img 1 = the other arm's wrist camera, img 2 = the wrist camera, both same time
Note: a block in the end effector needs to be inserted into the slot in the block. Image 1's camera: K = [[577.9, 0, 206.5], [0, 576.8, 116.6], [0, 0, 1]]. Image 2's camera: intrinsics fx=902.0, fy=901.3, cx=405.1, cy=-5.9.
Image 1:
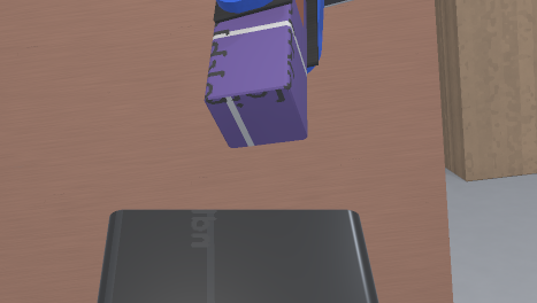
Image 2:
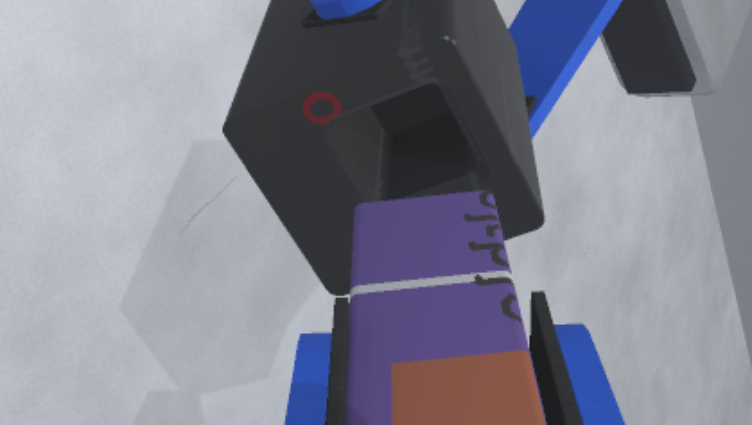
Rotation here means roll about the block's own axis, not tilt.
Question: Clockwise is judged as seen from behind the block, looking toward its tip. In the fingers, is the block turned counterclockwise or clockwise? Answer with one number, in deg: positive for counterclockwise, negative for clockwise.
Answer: 5
